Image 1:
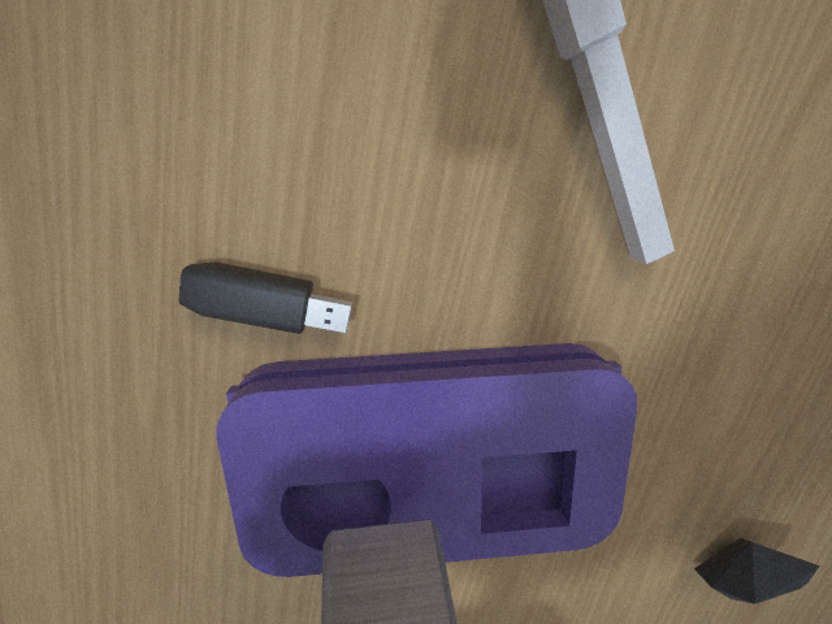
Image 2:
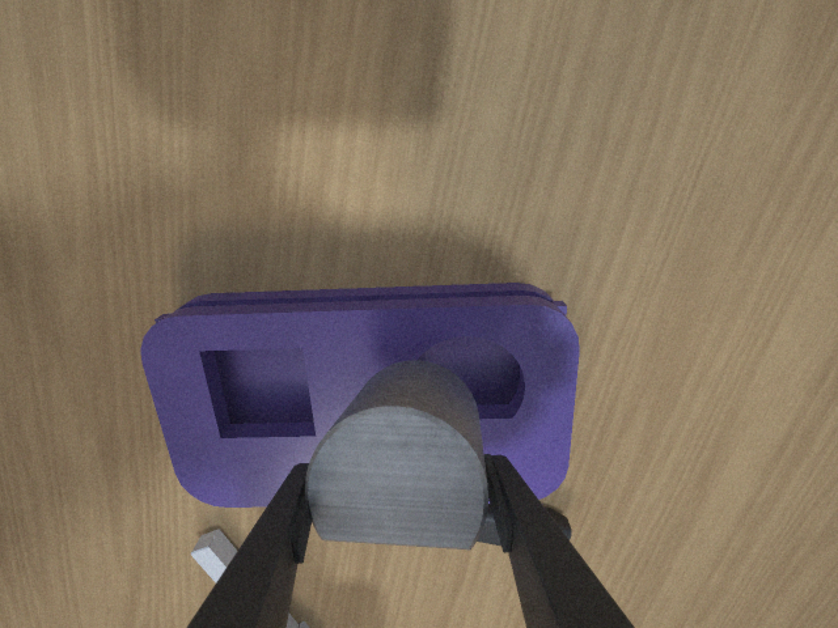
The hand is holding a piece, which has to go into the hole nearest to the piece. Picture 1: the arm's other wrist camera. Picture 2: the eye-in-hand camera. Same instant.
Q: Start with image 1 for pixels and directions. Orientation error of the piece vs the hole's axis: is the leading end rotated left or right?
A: Left
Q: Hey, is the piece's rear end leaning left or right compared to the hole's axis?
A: Right
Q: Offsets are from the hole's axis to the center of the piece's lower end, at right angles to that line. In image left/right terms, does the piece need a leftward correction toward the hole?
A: Yes
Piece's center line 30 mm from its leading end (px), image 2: (400, 475)
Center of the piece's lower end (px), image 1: (381, 541)
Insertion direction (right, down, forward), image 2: [0.03, -0.37, 0.93]
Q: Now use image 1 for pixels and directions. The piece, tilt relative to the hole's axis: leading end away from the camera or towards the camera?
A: Towards
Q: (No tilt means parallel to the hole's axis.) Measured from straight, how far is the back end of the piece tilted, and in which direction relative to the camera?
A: 15°, away from the camera
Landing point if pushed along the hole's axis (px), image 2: (417, 392)
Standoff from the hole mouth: 14 mm
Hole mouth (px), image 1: (336, 509)
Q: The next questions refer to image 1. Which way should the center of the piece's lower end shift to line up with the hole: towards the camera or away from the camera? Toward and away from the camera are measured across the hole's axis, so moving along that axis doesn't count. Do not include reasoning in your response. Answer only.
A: Away
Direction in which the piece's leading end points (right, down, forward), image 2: [0.10, -0.12, 0.99]
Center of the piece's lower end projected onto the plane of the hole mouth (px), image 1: (381, 504)
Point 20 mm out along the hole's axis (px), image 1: (330, 566)
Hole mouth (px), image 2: (465, 390)
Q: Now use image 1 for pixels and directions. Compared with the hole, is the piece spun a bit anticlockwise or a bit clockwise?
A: clockwise
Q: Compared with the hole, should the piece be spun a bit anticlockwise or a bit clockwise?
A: anticlockwise
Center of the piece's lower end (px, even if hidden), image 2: (416, 421)
